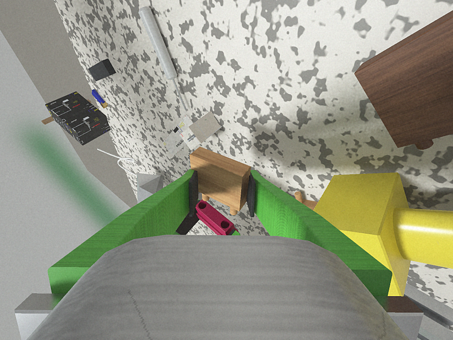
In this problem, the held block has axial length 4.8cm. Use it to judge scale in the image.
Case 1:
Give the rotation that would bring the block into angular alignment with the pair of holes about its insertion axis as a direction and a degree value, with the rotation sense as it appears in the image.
clockwise 12 deg

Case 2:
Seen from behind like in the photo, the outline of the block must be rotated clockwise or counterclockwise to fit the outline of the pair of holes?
clockwise

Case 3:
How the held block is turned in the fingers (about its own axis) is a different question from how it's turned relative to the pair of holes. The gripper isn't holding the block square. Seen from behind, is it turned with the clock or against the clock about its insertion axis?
It's turned with the clock.

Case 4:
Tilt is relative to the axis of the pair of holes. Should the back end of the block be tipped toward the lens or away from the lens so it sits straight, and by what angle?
Toward the lens, 8°

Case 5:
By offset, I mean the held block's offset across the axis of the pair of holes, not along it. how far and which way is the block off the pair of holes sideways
7.2 mm right

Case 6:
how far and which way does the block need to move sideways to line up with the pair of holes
7.2 mm left

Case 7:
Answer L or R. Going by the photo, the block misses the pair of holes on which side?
R

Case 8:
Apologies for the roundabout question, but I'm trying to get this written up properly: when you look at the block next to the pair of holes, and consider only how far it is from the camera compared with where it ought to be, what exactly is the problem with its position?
It's too far from the camera

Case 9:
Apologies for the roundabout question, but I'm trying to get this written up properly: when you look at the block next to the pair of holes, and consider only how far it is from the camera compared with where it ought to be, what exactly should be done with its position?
Move it closer to the camera

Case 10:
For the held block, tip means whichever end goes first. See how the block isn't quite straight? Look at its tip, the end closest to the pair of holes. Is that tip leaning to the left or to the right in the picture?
Left

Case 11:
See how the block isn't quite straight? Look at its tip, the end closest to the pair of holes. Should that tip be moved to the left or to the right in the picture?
Right
